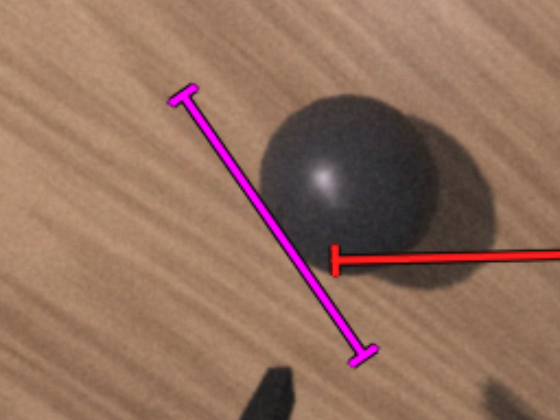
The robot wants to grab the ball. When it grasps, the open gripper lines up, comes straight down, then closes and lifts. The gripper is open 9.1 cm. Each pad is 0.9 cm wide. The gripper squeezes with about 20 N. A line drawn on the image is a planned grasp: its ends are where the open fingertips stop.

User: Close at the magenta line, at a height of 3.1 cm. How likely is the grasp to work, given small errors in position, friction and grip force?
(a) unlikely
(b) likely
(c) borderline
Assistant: a
